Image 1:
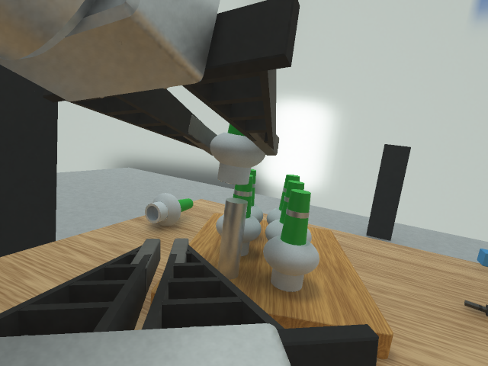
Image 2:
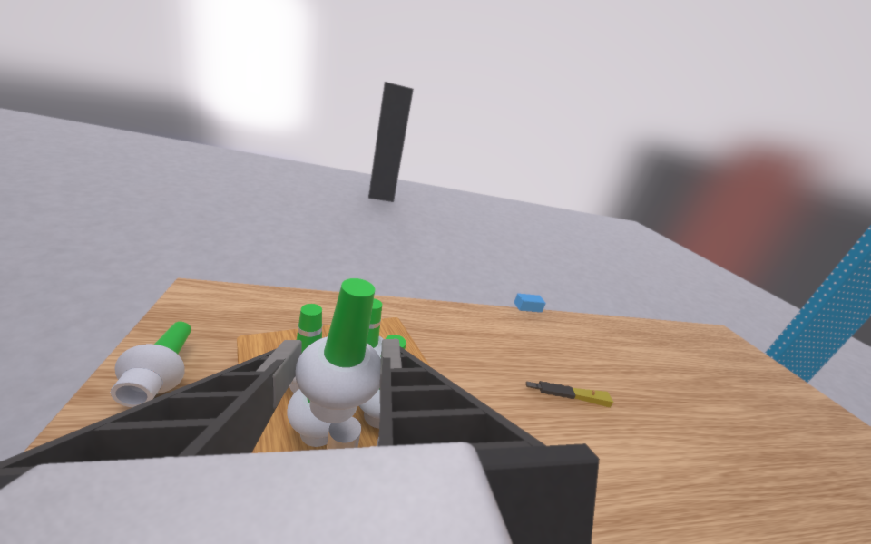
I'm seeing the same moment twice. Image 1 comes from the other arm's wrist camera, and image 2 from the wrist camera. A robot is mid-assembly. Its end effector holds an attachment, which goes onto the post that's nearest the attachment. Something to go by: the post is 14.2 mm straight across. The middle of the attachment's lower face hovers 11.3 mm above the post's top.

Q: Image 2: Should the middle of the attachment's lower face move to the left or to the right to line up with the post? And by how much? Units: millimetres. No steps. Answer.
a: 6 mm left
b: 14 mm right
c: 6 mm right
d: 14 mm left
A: c

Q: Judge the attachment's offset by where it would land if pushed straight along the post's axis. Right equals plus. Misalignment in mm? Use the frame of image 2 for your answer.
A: -6 mm

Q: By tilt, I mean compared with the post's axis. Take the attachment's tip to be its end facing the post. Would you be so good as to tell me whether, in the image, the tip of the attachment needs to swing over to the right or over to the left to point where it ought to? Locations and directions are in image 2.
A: It needs to swing 3° over to the right.

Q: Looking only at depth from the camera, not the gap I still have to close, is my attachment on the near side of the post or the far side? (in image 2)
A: It's on the far side.

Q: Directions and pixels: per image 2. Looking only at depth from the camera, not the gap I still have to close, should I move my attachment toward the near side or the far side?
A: Toward the near side.
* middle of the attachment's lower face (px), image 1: (232, 180)
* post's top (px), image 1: (236, 200)
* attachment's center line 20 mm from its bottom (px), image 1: (237, 150)
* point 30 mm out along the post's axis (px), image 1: (242, 153)
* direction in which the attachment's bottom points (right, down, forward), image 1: [-0.17, 0.97, 0.20]
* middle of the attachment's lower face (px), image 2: (334, 403)
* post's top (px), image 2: (345, 428)
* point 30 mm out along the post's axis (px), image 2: (352, 380)
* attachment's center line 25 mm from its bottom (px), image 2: (342, 362)
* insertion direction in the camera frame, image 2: [-0.22, 0.87, 0.44]
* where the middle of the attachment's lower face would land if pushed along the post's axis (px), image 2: (331, 421)
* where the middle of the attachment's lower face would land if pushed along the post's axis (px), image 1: (230, 197)

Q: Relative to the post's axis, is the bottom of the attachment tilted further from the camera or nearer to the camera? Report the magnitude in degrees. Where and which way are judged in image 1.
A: 2° further

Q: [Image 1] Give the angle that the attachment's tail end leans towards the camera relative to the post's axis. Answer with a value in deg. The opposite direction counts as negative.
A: 2
